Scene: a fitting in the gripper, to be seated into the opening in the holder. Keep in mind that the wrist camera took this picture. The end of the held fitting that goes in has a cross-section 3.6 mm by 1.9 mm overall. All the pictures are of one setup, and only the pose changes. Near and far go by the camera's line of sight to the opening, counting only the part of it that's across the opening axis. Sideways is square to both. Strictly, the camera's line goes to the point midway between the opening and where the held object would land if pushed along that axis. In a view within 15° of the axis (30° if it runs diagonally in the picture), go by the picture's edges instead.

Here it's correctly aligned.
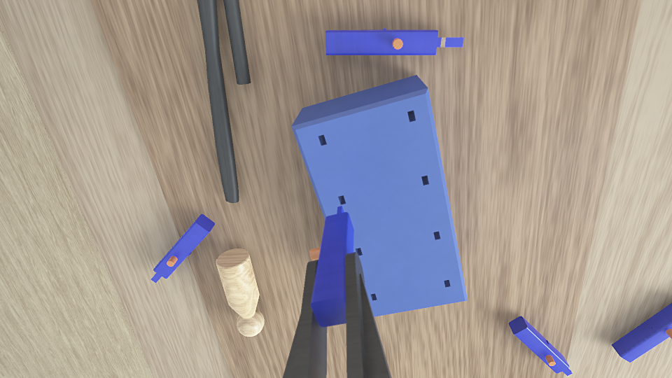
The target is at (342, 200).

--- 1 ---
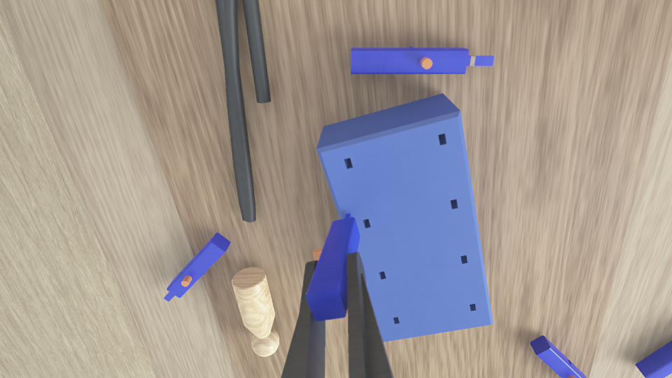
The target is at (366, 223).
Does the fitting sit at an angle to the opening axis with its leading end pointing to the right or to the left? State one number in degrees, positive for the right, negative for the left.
5
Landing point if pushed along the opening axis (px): (349, 216)

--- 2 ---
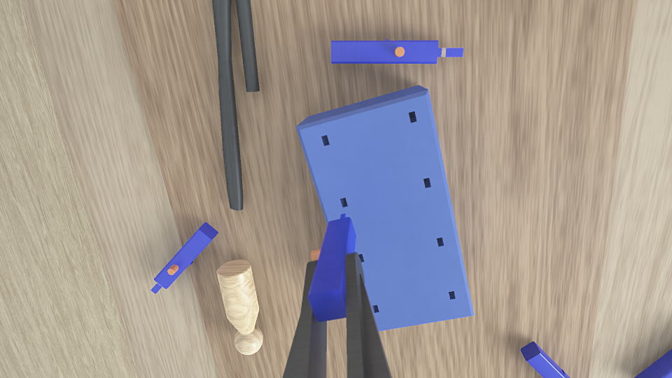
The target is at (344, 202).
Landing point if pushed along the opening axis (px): (345, 210)

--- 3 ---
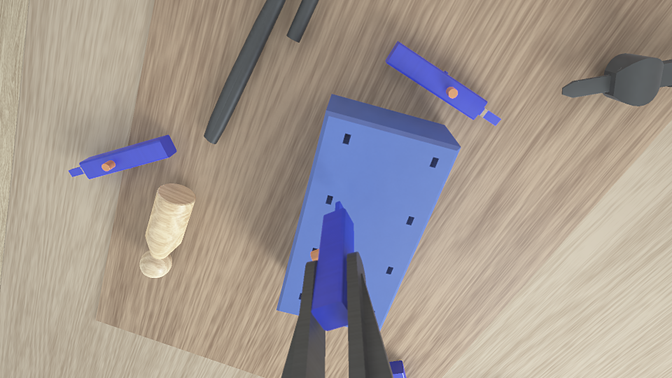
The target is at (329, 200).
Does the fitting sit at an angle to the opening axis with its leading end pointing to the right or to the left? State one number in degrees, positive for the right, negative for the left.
-1
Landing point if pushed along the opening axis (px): (340, 198)

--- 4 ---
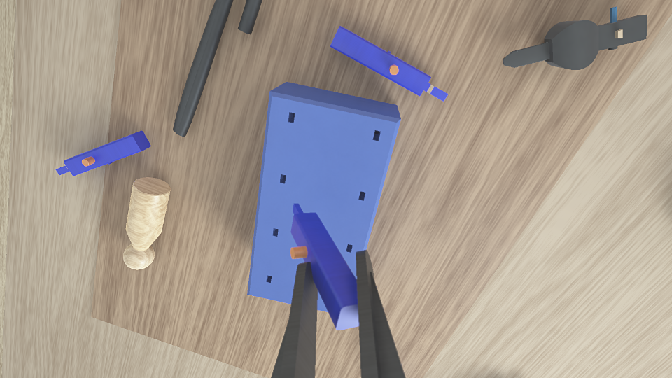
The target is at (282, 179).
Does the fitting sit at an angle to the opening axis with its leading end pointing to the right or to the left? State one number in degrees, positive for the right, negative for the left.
-29
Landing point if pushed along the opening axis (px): (303, 189)

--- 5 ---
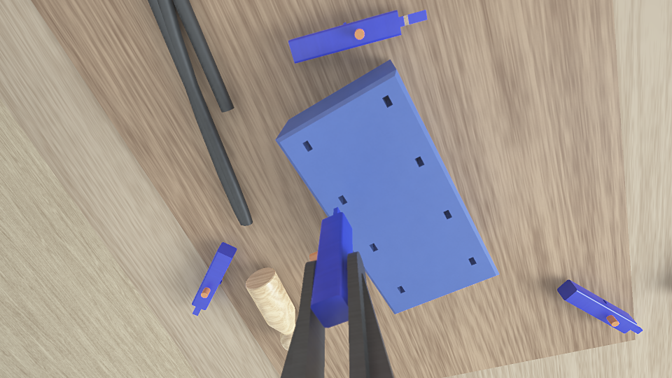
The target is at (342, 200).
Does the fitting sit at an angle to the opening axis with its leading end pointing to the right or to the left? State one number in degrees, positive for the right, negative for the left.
-2
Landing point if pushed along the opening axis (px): (338, 201)

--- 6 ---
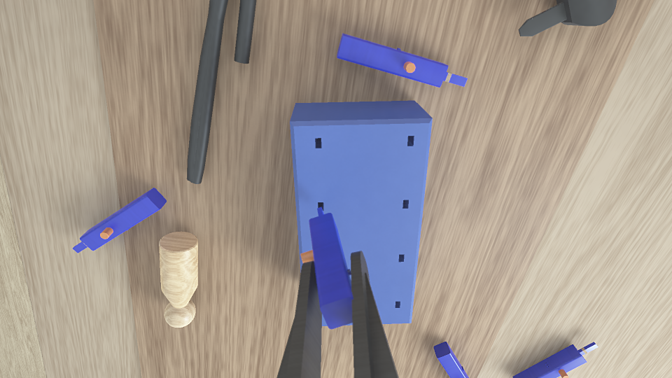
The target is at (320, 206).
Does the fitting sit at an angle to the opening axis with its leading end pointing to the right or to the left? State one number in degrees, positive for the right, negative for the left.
-6
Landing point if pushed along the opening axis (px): (320, 206)

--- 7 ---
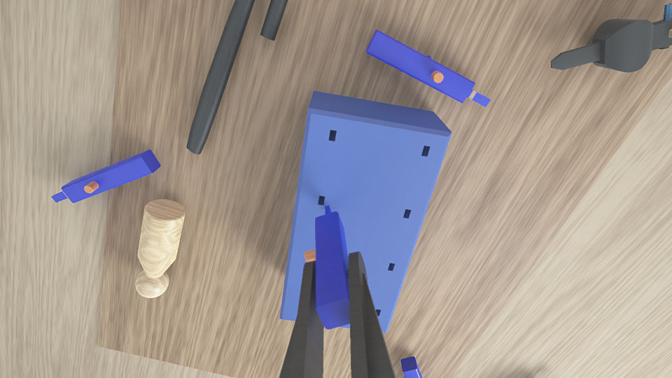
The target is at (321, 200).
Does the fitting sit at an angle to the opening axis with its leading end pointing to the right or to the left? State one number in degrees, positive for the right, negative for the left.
-4
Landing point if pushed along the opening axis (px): (328, 208)
